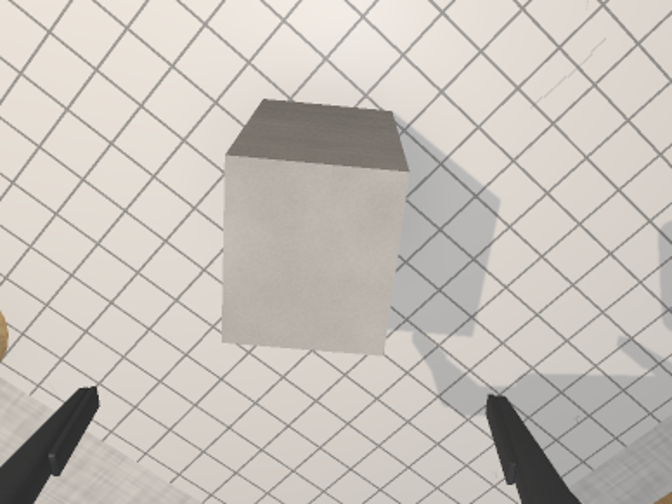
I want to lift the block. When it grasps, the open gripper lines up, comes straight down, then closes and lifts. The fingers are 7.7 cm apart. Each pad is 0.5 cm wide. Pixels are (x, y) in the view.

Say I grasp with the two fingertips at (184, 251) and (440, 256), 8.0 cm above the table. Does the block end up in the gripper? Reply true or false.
false
